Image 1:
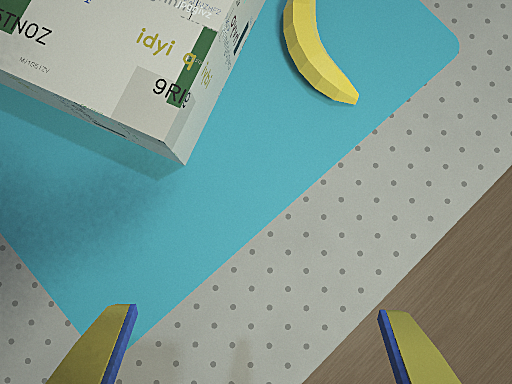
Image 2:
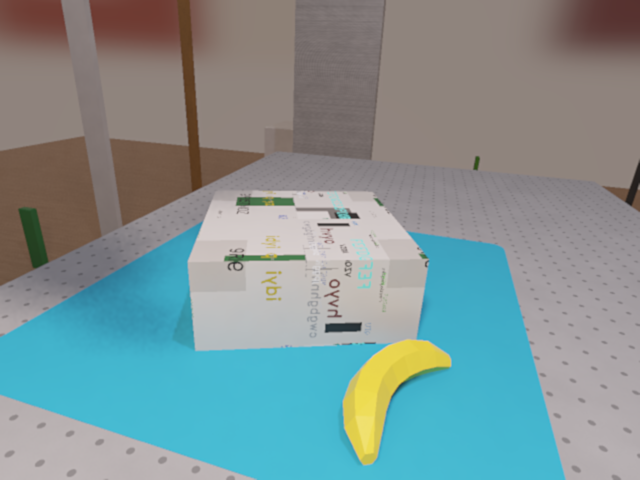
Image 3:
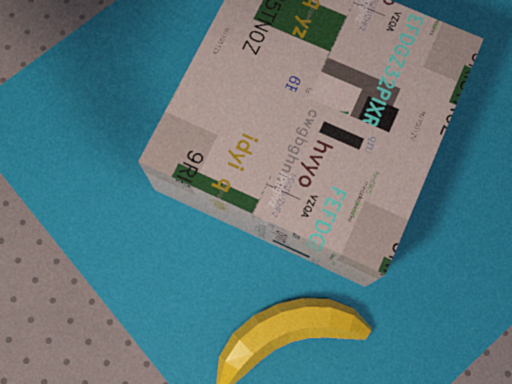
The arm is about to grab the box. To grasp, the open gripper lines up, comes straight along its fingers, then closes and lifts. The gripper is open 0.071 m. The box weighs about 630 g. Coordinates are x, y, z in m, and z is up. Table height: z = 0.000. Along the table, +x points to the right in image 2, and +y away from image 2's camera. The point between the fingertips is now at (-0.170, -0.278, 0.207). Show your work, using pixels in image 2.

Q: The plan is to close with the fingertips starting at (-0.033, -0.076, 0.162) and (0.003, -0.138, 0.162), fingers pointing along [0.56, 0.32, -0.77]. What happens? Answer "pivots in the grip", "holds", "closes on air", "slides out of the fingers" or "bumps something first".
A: Open fingertips: (324, 124) and (374, 137)
Their height above the table: 0.162 m
Way in: clear.
Between the pads: nothing. They close 0.110 m short of it.
Answer: closes on air
